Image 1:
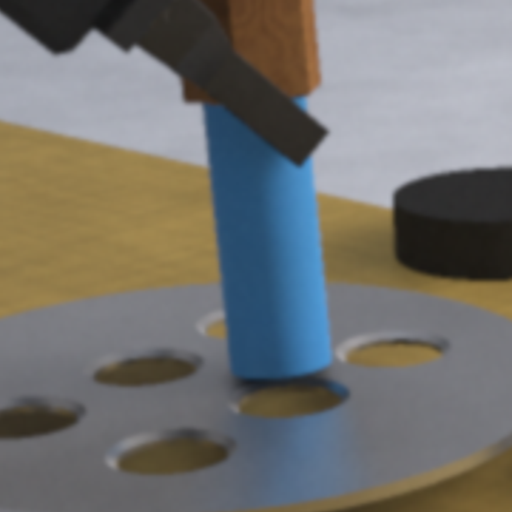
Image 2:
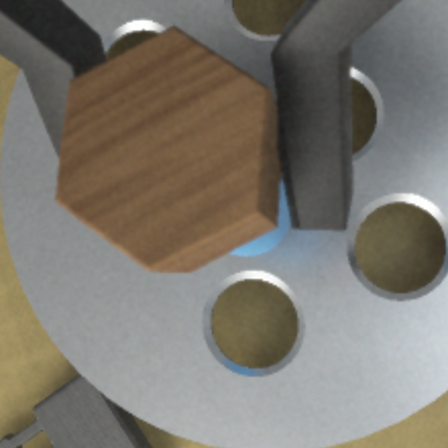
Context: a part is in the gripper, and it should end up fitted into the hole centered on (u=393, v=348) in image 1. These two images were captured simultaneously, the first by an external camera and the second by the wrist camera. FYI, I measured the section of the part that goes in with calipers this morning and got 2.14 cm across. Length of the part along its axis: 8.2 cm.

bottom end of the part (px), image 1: (280, 365)
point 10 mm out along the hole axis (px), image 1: (391, 305)
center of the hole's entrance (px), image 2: (252, 324)
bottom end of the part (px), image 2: (247, 210)
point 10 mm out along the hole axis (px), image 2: (243, 327)
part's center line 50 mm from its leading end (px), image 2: (207, 180)
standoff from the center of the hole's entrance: 2 mm
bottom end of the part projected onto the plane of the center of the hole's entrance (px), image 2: (248, 211)
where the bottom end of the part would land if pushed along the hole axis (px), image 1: (281, 372)
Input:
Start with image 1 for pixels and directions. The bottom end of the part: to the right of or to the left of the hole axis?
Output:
left
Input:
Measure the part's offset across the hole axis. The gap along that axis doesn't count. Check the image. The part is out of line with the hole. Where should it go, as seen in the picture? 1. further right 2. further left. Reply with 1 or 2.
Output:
1
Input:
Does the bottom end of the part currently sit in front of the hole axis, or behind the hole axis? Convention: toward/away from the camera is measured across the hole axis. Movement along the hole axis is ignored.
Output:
in front
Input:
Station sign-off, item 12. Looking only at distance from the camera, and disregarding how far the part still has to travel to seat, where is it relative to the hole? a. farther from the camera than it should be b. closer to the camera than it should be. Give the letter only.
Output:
b
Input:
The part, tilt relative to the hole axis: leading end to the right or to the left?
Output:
right
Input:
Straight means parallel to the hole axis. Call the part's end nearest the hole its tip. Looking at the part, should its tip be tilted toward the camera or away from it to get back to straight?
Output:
away
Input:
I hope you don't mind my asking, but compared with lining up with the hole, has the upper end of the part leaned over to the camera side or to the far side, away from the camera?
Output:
Far side
